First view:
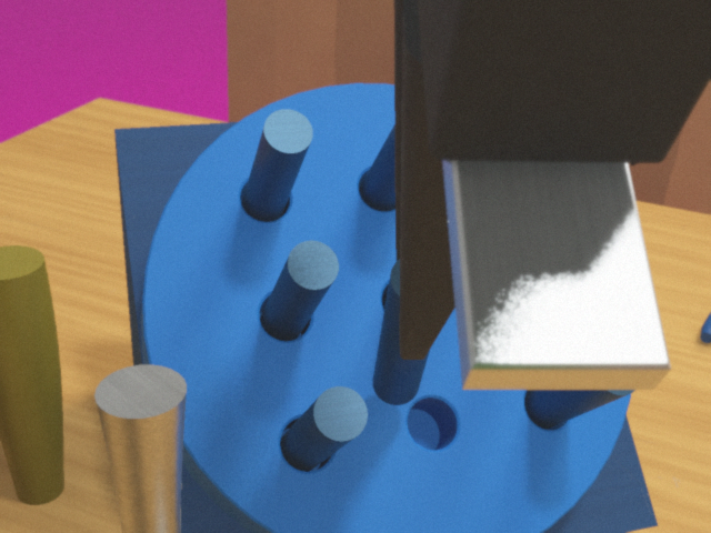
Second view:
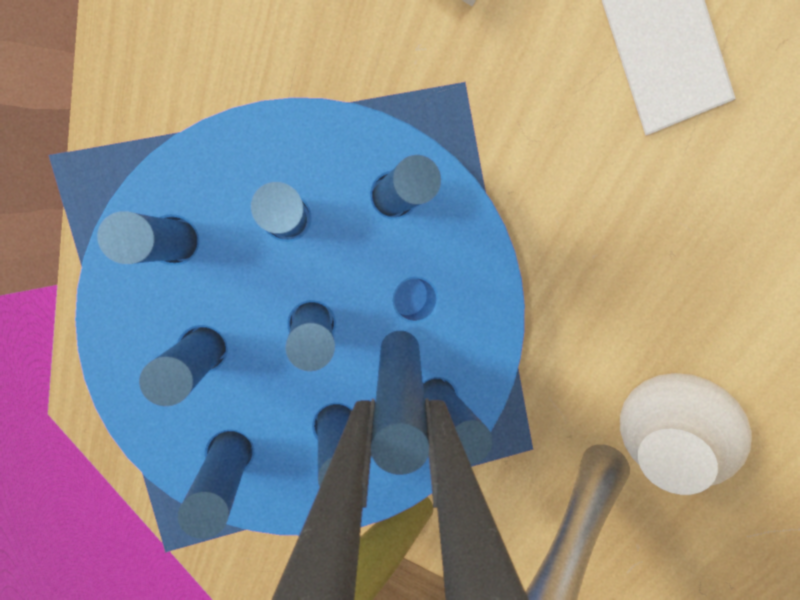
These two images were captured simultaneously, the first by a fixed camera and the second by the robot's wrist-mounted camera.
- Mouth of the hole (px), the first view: (433, 423)
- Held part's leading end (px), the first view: (395, 383)
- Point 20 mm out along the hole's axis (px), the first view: (455, 409)
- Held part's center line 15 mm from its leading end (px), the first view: (400, 361)
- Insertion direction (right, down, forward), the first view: [-0.24, 0.35, 0.90]
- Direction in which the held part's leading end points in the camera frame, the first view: [-0.05, 0.51, 0.86]
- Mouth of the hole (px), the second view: (415, 299)
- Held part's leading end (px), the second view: (400, 348)
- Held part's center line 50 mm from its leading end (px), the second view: (400, 424)
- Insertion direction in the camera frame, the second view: [-0.16, -0.10, 0.98]
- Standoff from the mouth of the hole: 13.2 mm
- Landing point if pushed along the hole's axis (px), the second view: (394, 341)
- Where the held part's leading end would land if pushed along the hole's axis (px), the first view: (383, 393)
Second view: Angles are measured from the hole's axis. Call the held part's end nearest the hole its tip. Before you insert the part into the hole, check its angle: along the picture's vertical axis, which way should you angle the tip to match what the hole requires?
Down
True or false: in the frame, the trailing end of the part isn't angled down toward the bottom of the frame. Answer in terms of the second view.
False
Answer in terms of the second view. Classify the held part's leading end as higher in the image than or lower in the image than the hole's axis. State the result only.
Lower
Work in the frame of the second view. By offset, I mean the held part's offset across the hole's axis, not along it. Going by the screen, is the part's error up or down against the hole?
The error is down on the screen.
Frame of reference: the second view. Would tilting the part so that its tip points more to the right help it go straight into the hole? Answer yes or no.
no
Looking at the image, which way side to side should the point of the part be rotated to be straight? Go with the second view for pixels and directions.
Left
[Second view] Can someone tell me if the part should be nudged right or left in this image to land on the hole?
It should be nudged right.
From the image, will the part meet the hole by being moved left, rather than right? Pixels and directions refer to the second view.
No
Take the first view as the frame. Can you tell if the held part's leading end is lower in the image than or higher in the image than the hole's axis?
Higher
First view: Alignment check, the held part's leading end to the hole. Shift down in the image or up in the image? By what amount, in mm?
Down, 8.1 mm
